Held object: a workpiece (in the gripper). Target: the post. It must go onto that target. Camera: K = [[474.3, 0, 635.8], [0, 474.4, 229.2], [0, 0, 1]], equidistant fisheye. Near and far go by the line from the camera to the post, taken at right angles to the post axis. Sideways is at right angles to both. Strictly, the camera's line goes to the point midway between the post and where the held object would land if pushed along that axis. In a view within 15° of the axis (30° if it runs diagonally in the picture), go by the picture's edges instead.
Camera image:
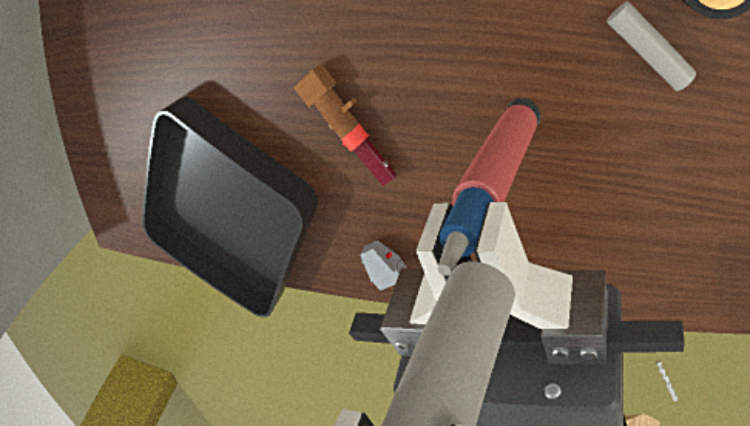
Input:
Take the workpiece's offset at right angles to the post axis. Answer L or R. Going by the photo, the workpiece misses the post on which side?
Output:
R
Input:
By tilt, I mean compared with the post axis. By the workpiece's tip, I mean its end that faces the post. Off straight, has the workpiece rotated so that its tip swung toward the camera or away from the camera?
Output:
Toward the camera
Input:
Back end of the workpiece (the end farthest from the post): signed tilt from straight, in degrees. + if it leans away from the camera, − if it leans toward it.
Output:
2.9°
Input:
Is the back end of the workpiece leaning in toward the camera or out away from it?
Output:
away
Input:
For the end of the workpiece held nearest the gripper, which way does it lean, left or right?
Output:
left
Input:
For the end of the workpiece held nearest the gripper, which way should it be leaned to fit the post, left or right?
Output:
right
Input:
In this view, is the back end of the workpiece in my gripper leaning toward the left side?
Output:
Yes
